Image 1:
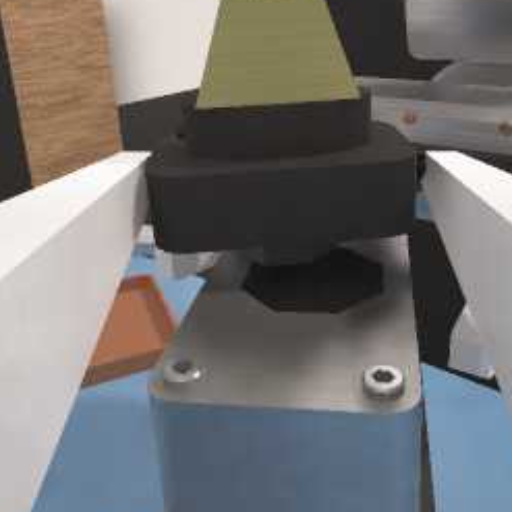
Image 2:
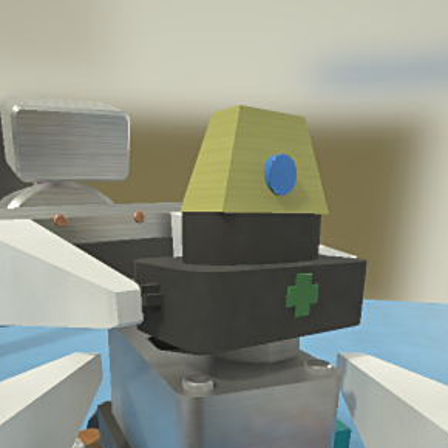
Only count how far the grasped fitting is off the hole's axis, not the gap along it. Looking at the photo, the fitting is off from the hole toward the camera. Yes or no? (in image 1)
No
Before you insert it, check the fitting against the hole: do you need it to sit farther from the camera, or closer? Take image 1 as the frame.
Closer
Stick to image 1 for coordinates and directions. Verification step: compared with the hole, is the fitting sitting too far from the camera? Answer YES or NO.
YES
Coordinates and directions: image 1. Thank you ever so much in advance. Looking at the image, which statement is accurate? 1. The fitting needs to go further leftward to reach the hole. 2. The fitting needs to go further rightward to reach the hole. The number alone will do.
2
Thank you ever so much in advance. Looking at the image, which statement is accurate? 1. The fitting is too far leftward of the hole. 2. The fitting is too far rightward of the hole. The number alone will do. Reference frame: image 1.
1
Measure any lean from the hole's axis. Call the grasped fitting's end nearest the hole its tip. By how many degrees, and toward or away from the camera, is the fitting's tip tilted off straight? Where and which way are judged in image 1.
2 degrees, away from the camera.
